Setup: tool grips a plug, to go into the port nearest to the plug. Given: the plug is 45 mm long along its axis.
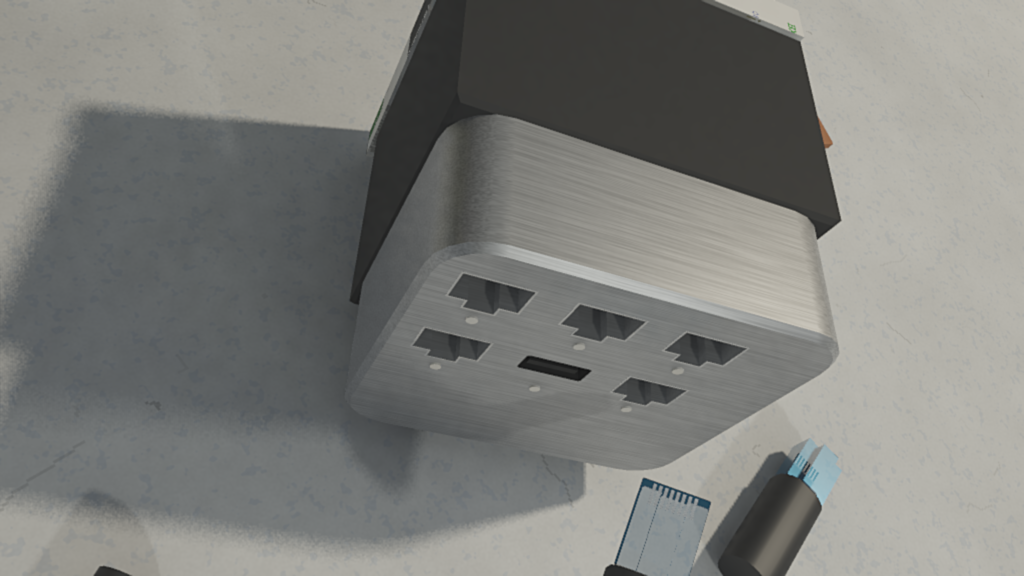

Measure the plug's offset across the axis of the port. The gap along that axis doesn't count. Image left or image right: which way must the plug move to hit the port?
Image left
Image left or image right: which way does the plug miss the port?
Image right
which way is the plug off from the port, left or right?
right
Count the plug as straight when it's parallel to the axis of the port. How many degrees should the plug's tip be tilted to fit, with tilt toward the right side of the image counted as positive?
-21°
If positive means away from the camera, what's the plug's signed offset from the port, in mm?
-3 mm
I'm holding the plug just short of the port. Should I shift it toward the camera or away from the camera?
I should shift it away from the camera.
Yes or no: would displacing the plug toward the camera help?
No
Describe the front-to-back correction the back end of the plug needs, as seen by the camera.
Leaning toward the camera
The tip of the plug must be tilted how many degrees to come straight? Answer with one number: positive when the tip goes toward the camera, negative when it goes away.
-5°
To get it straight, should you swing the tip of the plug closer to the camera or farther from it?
farther
